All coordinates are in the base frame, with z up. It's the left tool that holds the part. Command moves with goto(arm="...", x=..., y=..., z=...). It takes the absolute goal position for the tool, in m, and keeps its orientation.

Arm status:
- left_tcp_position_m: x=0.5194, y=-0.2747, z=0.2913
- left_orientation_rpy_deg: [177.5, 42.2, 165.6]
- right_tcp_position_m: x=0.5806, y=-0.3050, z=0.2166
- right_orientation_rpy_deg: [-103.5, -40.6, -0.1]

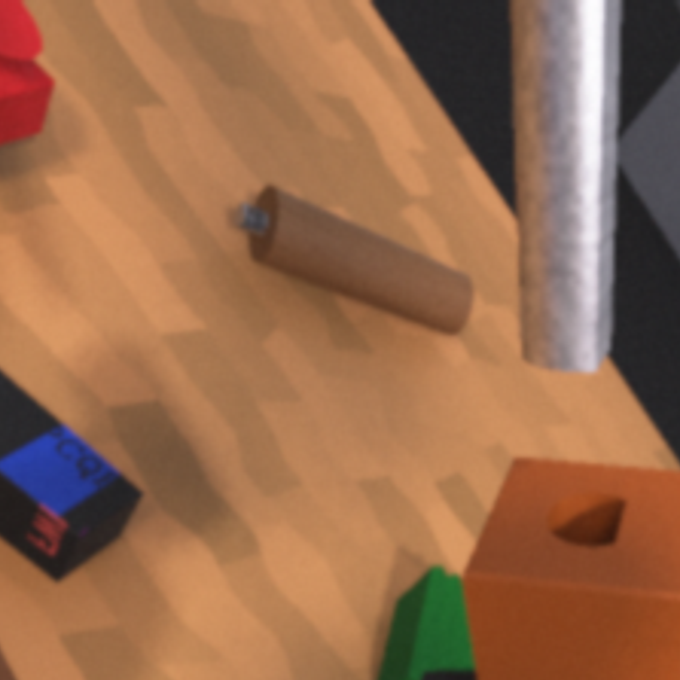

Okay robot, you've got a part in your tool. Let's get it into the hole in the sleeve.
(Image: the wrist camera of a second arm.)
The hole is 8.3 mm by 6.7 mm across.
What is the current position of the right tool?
x=0.5806, y=-0.3050, z=0.2166
